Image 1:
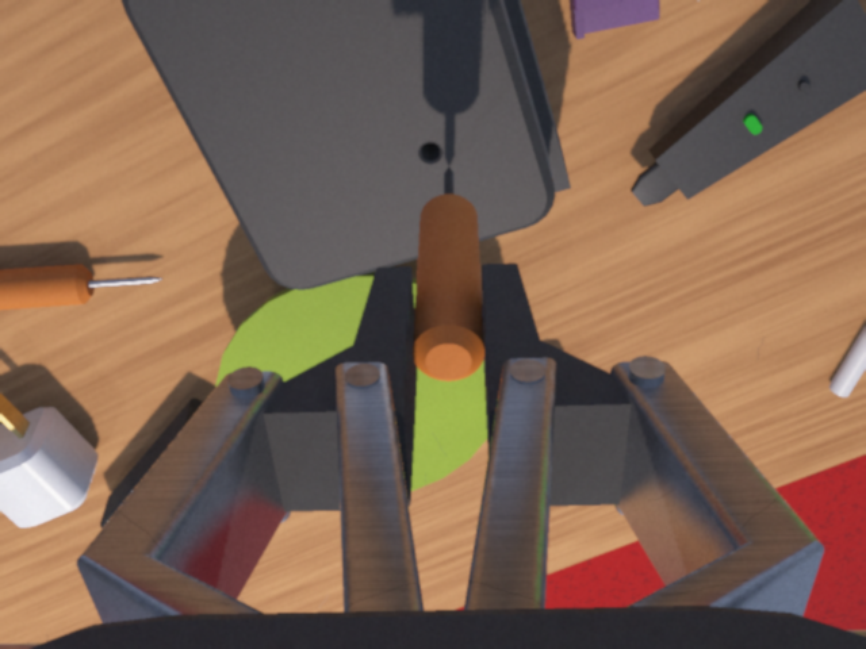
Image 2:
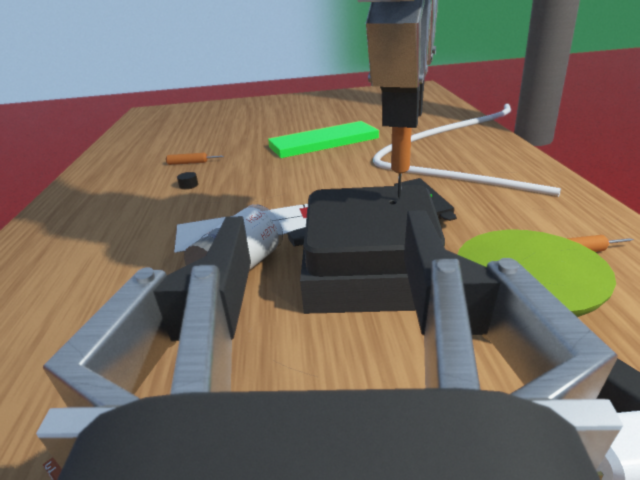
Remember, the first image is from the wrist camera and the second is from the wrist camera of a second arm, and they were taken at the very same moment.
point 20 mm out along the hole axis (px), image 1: (428, 199)
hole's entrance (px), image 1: (430, 152)
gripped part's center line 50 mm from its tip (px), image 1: (448, 306)
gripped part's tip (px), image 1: (448, 167)

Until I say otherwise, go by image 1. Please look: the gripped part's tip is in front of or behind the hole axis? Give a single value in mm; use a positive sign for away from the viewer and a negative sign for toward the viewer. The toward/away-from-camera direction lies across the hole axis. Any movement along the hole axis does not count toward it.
3.1

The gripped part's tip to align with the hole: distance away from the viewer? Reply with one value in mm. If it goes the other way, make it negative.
-3.1
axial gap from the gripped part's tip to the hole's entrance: 0.3 mm
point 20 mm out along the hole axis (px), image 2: (393, 173)
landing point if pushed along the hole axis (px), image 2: (399, 199)
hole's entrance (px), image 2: (392, 202)
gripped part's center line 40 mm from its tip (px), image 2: (401, 138)
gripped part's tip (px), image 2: (399, 199)
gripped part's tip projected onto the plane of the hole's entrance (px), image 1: (448, 166)
